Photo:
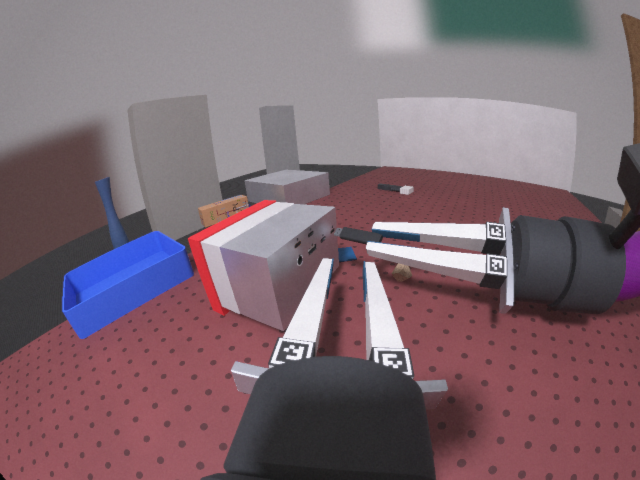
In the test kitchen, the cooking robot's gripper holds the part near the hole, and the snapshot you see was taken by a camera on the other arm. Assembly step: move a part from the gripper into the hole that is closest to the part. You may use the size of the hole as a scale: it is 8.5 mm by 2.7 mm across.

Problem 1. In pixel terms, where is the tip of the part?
(335, 231)
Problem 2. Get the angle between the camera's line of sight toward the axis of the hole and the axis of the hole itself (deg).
66°
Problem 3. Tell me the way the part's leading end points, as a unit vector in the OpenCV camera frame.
[-0.80, -0.17, 0.57]
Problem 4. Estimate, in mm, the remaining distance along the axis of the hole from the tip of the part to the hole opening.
3.4 mm
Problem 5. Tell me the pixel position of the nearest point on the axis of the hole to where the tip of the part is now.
(335, 231)
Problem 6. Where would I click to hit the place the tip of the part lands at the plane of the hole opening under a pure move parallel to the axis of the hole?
(332, 231)
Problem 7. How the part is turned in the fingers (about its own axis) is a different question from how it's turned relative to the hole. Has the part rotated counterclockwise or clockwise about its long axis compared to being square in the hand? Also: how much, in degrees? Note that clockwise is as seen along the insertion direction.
Hard to tell from this view: somewhere between 4° clockwise and 48° counterclockwise. A closer look or another angle would help.
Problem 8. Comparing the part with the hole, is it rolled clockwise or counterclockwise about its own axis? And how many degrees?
Hard to tell from this view: probably between 10° counterclockwise and 61° counterclockwise. I'd look again from closer, or from another side.
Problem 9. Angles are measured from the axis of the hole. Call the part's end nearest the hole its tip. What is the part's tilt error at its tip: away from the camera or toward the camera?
The tip is off by 8° away from the camera.
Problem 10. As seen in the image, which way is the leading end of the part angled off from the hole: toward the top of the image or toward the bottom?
top
